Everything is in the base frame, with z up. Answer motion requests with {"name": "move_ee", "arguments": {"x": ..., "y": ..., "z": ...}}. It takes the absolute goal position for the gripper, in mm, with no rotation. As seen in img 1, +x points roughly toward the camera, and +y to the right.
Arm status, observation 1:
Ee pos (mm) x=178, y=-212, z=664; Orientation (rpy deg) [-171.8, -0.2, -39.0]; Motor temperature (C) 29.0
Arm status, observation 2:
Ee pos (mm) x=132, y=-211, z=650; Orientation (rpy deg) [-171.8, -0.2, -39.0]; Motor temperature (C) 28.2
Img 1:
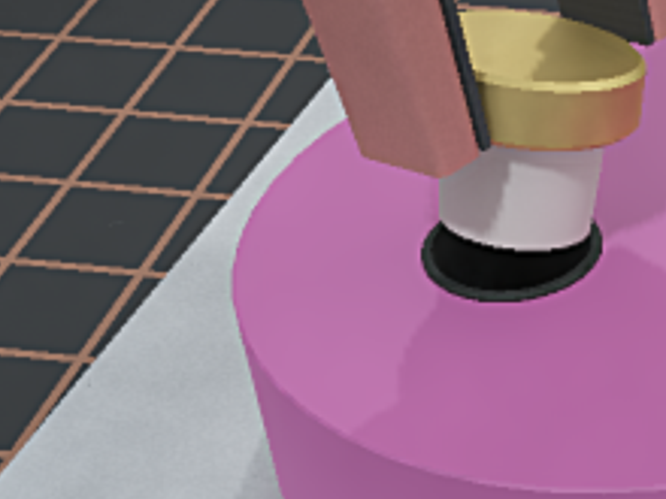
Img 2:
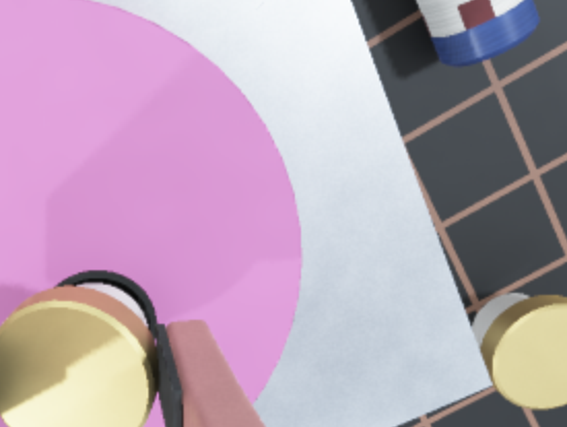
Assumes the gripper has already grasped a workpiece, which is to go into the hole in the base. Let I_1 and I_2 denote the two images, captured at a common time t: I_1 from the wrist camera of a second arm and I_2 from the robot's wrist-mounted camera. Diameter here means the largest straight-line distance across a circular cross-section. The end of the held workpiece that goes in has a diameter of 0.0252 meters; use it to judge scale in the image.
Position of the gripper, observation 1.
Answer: x=178, y=-212, z=664
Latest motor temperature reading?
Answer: 28.2 C
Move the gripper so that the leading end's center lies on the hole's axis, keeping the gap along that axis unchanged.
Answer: {"name": "move_ee", "arguments": {"x": 131, "y": -212, "z": 650}}
